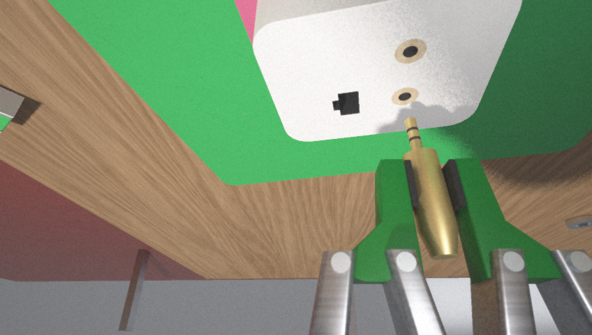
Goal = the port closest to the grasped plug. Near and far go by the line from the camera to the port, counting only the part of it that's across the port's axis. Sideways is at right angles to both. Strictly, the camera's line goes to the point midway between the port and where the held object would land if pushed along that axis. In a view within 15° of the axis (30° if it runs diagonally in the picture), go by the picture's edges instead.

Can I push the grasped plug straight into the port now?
Yes. It's lined up and straight, so push it straight in.
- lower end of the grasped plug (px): (409,119)
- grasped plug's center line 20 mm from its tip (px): (423,173)
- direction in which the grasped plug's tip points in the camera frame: [-0.03, -0.88, 0.48]
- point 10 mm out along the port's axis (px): (409,119)
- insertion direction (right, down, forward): [0.01, -0.87, 0.49]
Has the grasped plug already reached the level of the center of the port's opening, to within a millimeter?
no
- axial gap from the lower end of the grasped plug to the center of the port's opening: 10 mm
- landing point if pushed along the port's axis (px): (404,96)
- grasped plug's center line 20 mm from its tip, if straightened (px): (421,173)
